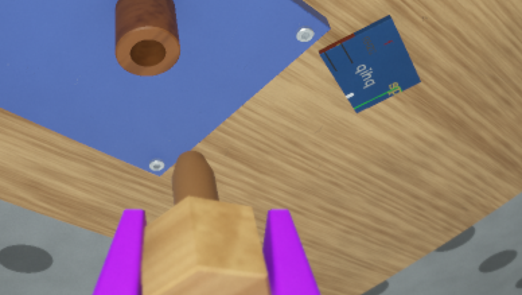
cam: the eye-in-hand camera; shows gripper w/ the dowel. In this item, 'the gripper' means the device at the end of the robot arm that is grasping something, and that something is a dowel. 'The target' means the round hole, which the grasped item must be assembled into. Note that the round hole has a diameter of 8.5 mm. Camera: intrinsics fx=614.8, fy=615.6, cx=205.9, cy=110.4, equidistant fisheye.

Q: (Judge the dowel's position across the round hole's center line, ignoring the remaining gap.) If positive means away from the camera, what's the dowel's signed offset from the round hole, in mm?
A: -2 mm

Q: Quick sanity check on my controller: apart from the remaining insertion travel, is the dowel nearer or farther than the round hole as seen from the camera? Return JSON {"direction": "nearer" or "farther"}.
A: {"direction": "nearer"}

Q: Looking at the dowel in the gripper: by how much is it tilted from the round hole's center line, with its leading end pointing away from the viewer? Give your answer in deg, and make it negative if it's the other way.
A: 10

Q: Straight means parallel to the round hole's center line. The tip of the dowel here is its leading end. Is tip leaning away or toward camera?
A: away

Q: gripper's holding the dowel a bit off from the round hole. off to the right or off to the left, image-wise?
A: to the right
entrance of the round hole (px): [148, 53]
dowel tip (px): [190, 161]
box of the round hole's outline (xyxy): [130, 39, 165, 66]
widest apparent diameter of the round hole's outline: 36 px
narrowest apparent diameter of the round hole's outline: 27 px
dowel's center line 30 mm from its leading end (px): [208, 283]
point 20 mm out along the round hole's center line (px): [152, 114]
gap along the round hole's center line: 35 mm
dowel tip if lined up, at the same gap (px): [156, 171]
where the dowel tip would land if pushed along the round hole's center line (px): [176, 43]
